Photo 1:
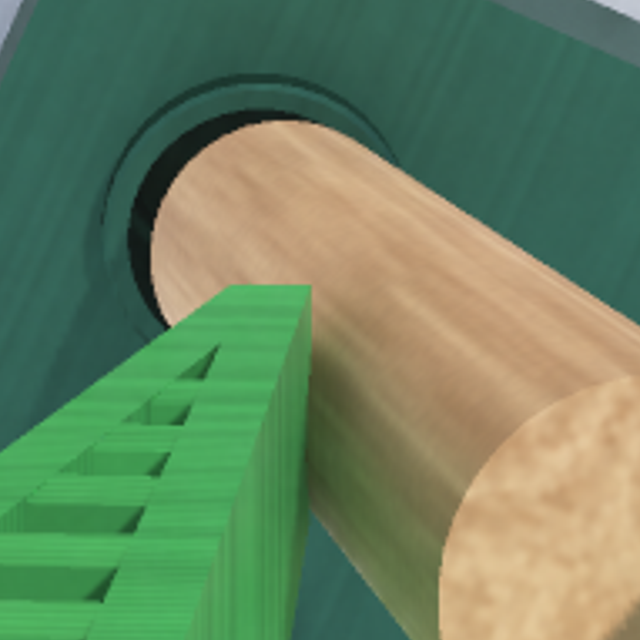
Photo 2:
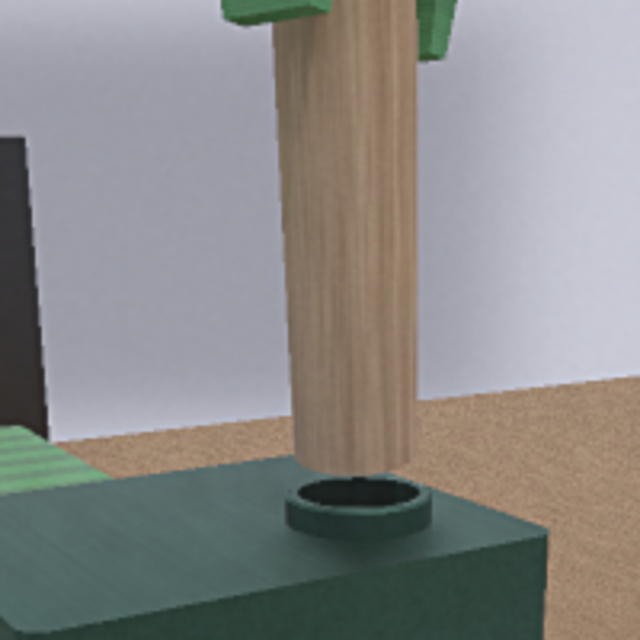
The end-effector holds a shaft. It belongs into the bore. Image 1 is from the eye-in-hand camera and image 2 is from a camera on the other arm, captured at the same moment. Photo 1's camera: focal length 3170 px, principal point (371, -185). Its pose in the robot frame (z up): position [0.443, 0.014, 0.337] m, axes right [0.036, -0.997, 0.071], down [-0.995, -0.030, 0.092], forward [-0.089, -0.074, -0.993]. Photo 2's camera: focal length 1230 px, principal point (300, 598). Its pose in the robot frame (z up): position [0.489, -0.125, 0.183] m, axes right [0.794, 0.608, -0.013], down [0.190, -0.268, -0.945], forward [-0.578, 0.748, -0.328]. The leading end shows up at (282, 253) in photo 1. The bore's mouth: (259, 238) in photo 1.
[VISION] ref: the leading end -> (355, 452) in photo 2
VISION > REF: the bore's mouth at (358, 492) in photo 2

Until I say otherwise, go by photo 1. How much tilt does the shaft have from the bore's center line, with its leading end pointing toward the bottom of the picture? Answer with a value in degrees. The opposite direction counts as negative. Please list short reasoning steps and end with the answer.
Leading end at (282, 253)
50 mm back along its center line: (482, 437)
If it were straight, that would be at (329, 506)
The difference has a component of 61.9 px toward the top of the picture
At about 21.6 px/mm, that's 61.9 / 21.6 = 2.9 mm
Its back end leans asin(2.9 / 50) = 3° that way, so its leading end points toward the bottom of the picture
Answer: 3

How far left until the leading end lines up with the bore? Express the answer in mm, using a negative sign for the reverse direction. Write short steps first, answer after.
Leading end at (282, 253), bore at (259, 238)
Gap along the axis ≈ 5.6 mm
Pushed straight in, it lands at (278, 232)
Its miss has a component of 19.2 px right
Scale that way ≈ 16.0 px/mm
Offset = 19.2 / 16.0 = 1.2 mm
Answer: 1.2

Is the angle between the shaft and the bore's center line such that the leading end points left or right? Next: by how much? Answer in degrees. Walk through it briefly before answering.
Leading end at (282, 253)
50 mm back along its center line: (482, 437)
If it were straight, that would be at (329, 506)
The difference has a component of 153.7 px right
At about 22.05 px/mm, that's 153.7 / 22.05 = 7.0 mm
Its back end leans asin(7.0 / 50) = 8° that way, so its leading end points left
Answer: left, 8 degrees

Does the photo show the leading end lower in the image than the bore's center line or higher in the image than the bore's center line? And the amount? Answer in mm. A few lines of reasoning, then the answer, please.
Leading end at (282, 253), bore at (259, 238)
Gap along the axis ≈ 5.6 mm
Pushed straight in, it lands at (278, 232)
Its miss has a component of 5.6 px toward the top of the picture
Scale that way ≈ 15.74 px/mm
Offset = 5.6 / 15.74 = 0.4 mm
Answer: higher, 0.4 mm

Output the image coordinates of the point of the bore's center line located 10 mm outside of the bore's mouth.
(265, 276)

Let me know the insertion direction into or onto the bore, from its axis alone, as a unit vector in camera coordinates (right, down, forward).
[-0.07, -0.09, 0.99]

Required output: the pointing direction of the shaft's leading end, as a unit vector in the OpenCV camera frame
[-0.21, -0.03, 0.98]

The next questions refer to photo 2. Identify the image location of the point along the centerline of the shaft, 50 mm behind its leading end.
(344, 31)

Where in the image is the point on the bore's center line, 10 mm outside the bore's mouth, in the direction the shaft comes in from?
(358, 417)

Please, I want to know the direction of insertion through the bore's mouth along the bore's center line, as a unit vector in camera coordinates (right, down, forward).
[0.01, 0.94, 0.33]

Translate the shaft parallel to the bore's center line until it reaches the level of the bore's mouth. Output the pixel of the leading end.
(355, 494)

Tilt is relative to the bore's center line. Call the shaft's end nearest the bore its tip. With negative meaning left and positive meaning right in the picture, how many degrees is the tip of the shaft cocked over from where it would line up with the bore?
2°

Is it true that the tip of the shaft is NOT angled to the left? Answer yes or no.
yes
